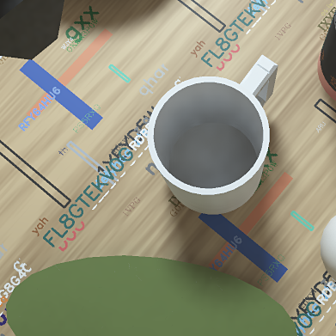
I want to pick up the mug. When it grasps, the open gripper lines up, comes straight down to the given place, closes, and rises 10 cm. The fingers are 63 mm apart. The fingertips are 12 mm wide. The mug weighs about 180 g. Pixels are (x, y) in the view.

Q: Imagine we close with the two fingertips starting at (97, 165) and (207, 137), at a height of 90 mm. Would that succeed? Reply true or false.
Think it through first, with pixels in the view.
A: Way in: clear.
Between the pads: nothing. They close 3 mm short of it.
Answer: false
